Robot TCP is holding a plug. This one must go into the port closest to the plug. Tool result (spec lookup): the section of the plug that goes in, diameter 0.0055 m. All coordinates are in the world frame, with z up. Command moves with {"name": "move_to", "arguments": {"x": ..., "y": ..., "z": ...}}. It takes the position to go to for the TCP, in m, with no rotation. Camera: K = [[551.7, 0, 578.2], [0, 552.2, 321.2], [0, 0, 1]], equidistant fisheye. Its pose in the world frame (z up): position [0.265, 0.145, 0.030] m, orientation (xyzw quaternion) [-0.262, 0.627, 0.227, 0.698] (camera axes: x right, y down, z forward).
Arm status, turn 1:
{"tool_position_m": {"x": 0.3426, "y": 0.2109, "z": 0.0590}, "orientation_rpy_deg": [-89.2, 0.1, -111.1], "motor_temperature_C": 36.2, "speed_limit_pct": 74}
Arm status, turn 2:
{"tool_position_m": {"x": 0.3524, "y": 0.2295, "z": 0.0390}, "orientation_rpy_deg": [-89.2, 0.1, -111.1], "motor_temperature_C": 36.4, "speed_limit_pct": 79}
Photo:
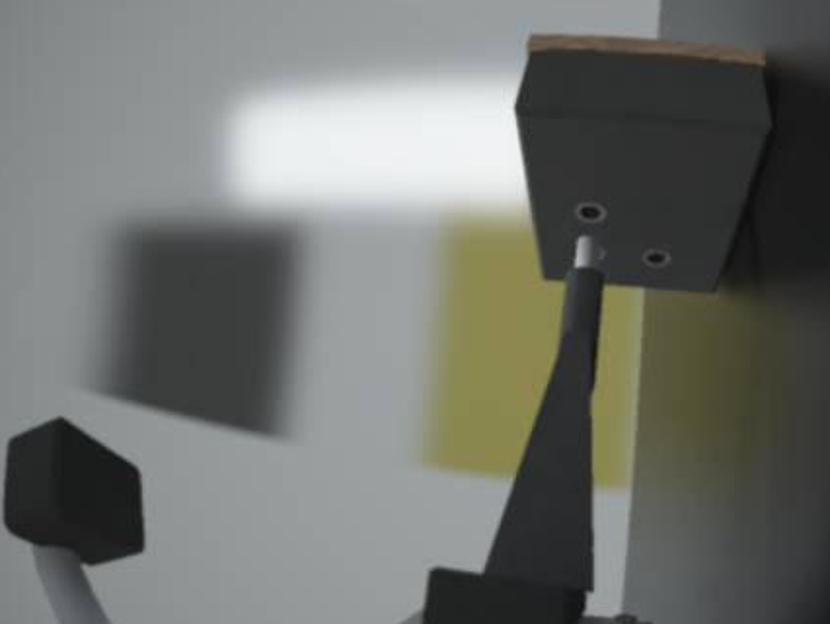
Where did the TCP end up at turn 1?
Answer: {"x": 0.3426, "y": 0.2109, "z": 0.0590}
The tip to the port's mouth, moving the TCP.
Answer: {"name": "move_to", "arguments": {"x": 0.3604, "y": 0.2261, "z": 0.0395}}
